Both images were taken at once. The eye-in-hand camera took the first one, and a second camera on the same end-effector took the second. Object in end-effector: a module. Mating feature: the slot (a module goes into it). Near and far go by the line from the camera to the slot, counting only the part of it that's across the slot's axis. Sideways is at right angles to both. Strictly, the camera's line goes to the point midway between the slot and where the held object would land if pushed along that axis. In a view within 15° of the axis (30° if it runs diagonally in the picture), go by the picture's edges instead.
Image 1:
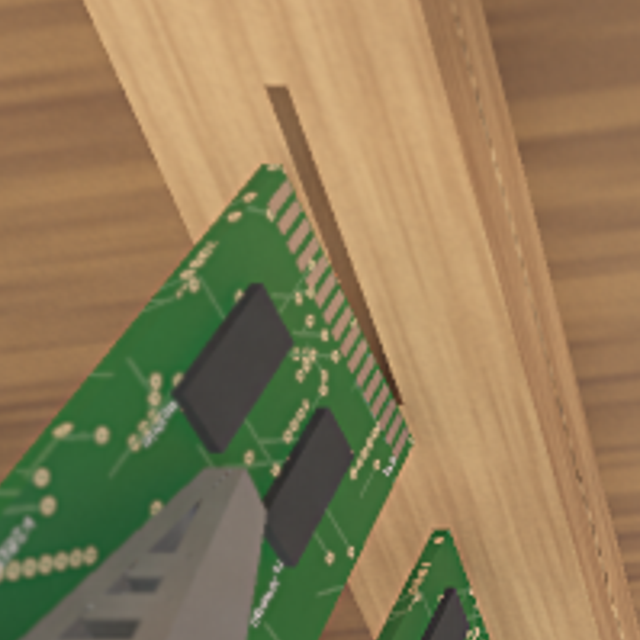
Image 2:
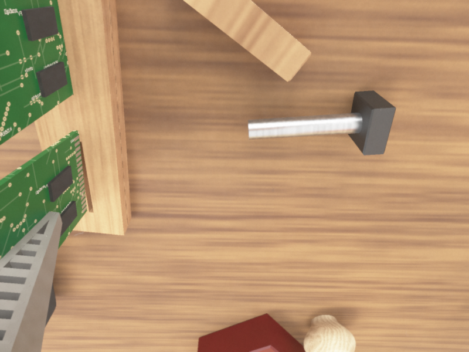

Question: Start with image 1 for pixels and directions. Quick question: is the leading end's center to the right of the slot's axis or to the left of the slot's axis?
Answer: right
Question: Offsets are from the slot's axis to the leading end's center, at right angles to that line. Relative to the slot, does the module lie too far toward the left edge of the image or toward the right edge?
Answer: It lies too far toward the right edge.
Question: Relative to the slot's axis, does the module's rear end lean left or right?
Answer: right
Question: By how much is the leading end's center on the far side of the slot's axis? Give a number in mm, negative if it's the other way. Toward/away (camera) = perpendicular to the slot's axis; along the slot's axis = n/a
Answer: 3.3
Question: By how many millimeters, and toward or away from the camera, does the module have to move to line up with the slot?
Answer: 3.3 mm toward the camera.
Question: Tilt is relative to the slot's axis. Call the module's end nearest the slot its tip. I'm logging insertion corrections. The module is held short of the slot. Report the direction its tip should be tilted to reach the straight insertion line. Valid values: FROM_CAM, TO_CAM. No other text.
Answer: FROM_CAM
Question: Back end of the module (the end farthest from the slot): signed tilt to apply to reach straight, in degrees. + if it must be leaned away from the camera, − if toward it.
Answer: -5°
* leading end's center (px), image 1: (347, 316)
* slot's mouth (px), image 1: (340, 260)
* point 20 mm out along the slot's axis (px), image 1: (227, 395)
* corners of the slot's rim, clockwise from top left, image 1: (263, 84), (286, 84), (404, 405), (385, 405)
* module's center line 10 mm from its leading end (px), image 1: (300, 392)
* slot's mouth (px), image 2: (85, 180)
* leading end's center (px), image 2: (81, 173)
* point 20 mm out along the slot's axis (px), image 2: (59, 214)
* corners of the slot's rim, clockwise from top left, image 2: (76, 141), (81, 141), (93, 212), (89, 212)
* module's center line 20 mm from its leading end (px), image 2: (52, 202)
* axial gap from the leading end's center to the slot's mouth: 2.1 mm
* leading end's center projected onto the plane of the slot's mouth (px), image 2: (83, 170)
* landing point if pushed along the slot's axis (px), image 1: (357, 303)
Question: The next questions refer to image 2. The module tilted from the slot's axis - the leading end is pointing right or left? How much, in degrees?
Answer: 3° right
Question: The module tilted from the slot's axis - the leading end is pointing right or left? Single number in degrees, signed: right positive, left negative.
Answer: 3
